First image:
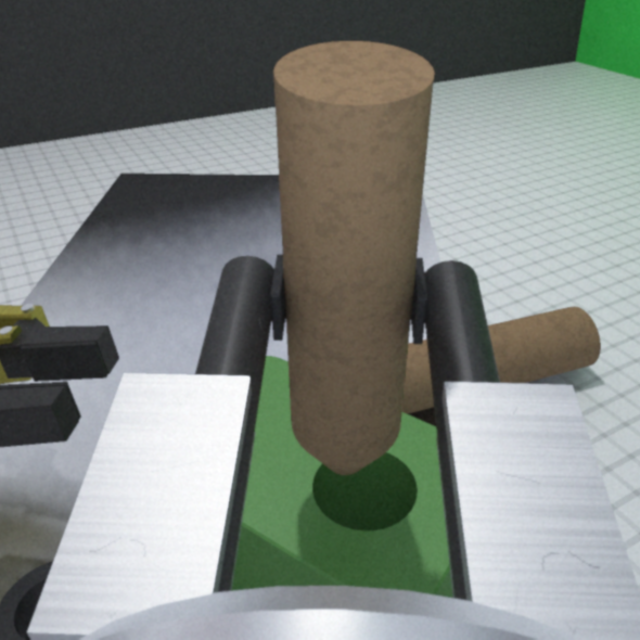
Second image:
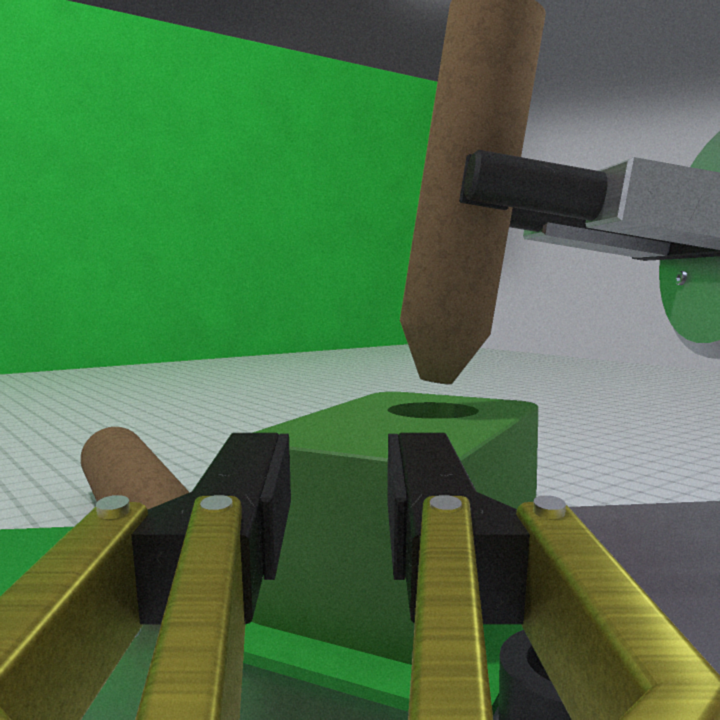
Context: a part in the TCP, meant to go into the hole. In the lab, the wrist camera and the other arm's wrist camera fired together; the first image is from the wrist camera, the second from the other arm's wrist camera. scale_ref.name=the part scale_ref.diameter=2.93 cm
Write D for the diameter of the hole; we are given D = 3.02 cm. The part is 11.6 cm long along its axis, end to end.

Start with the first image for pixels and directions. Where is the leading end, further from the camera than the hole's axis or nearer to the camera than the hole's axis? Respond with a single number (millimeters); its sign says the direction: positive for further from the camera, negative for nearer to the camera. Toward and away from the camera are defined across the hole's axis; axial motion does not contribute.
0.0

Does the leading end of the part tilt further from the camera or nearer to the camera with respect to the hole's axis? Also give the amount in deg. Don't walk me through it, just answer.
9° further

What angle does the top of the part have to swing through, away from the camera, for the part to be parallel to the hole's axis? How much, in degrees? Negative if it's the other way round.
9

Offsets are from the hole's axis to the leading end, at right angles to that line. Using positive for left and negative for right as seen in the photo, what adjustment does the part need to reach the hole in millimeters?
-5.8 mm

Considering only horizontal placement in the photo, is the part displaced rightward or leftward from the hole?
It's displaced leftward.
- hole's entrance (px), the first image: (364, 486)
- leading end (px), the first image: (345, 458)
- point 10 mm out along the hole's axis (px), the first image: (365, 460)
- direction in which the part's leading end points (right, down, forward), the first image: [-0.01, 0.81, 0.58]
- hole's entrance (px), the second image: (432, 409)
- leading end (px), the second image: (436, 381)
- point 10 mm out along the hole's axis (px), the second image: (433, 380)
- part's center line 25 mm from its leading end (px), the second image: (448, 304)
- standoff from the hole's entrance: 10.4 mm
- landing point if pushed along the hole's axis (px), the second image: (435, 413)
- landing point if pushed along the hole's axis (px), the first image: (344, 485)

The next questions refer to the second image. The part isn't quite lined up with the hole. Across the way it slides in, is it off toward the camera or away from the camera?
toward

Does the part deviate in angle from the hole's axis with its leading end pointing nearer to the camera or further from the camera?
nearer
